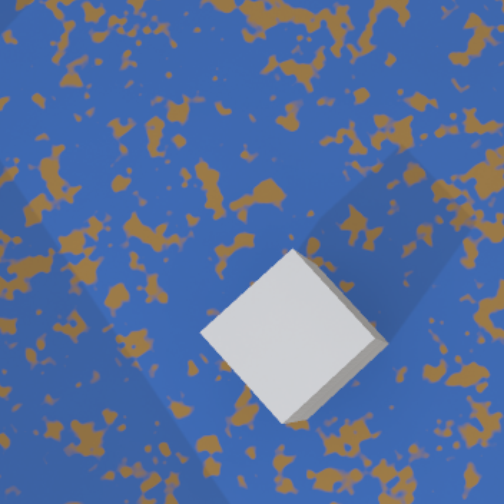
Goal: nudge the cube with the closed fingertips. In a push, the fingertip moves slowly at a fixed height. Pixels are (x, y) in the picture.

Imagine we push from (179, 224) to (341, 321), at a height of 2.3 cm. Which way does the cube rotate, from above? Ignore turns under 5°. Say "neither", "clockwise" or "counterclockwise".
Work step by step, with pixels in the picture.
In the picture, it goes mostly right.
The center of mass is at (300, 338). Projected to the push's height, it's at (294, 336).
The push's line passes above the center of mass.
Pushing right, above the center of mass, turns it clockwise.
Answer: clockwise
